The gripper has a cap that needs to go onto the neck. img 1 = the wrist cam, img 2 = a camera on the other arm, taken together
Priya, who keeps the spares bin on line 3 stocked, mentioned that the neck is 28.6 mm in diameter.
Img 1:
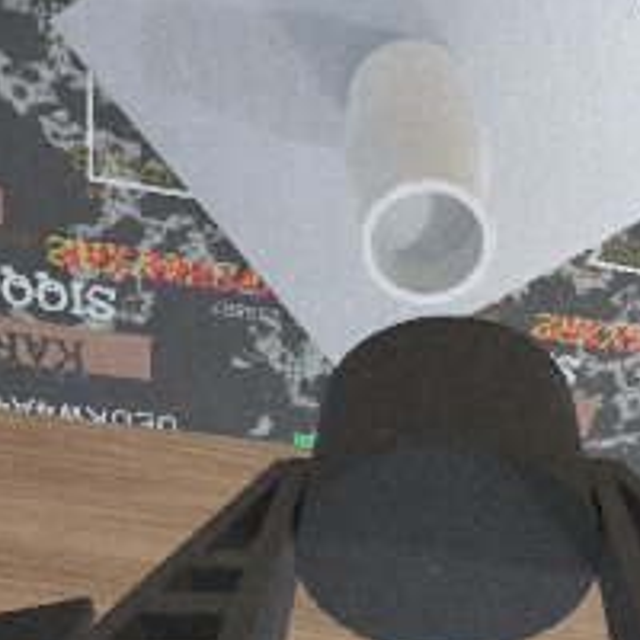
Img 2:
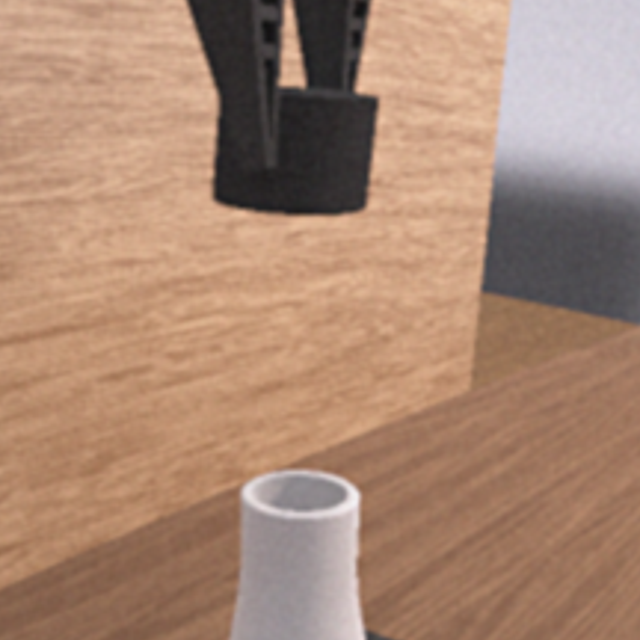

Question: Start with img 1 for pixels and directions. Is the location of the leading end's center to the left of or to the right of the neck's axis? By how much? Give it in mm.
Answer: 0.0 mm
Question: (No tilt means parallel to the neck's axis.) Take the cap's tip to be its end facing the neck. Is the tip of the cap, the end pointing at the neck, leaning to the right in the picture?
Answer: Yes
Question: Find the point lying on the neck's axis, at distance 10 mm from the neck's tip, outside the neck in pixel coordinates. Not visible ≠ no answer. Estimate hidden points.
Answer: (430, 266)
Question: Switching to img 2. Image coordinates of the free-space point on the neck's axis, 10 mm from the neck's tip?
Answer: (301, 453)
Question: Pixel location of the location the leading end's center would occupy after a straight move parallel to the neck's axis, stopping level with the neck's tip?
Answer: (277, 489)
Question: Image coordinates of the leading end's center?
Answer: (289, 201)
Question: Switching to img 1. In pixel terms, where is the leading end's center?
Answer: (448, 419)
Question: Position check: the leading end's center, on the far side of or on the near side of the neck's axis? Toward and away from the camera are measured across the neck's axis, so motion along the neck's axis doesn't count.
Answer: Near side
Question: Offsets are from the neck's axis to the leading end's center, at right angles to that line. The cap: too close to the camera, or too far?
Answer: Too close
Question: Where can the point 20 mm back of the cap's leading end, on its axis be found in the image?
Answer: (448, 529)
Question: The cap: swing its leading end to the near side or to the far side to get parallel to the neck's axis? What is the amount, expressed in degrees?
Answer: Far side, 3 deg
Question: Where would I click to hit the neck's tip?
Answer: (427, 244)
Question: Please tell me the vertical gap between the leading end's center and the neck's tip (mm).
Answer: 68.6 mm
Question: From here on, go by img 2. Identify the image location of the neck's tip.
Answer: (300, 492)
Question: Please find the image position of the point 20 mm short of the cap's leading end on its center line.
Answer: (297, 112)
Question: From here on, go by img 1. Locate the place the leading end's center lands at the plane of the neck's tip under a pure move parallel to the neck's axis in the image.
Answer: (424, 218)
